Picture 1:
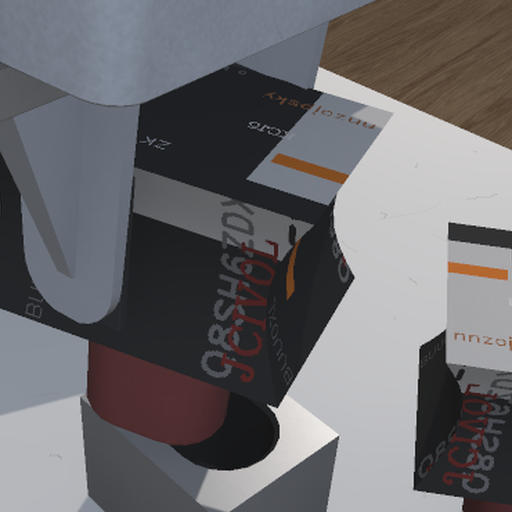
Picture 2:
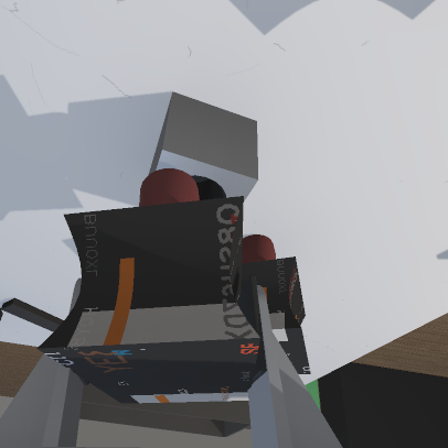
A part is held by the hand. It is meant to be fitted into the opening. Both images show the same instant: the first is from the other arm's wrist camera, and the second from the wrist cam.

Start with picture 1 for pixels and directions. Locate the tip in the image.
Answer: (156, 405)
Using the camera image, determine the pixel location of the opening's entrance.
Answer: (208, 415)
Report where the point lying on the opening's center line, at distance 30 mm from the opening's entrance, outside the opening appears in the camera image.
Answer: (213, 299)
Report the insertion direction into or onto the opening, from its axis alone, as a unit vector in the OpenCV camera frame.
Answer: [-0.08, 0.73, 0.68]
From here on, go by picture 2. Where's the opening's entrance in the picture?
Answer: (190, 208)
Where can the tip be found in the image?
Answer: (171, 198)
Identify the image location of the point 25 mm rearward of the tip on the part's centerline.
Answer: (170, 259)
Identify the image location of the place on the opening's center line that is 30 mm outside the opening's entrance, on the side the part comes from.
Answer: (183, 276)
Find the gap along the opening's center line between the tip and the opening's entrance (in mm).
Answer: 4
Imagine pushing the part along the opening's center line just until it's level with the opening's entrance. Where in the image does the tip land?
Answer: (172, 190)
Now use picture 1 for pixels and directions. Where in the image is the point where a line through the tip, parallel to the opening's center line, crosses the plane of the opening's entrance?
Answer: (156, 419)
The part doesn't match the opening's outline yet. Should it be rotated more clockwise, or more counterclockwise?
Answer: It should be rotated more clockwise.
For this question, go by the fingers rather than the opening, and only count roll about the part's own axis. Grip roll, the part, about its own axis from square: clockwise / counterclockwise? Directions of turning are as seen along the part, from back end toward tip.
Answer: counterclockwise
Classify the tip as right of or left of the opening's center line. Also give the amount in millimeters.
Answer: 10 mm left
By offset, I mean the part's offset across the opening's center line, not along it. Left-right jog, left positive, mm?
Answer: -10 mm
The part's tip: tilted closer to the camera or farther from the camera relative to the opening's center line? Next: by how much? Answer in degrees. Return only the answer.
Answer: 4° closer
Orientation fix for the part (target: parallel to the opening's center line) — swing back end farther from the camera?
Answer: no
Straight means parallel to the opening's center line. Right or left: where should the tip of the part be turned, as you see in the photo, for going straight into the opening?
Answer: right
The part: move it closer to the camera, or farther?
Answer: Farther
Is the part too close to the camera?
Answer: Yes.
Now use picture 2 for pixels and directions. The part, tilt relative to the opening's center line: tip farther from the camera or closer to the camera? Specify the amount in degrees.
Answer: 1° closer
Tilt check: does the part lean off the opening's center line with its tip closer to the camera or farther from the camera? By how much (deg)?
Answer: 1° closer
